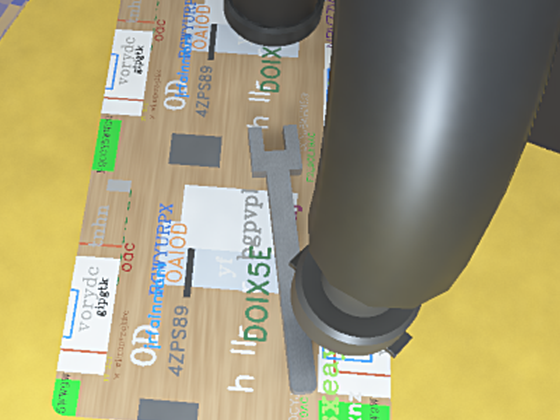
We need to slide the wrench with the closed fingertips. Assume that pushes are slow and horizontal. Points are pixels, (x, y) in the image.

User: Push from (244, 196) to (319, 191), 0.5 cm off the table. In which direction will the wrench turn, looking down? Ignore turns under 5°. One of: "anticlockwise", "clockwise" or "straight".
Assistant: clockwise
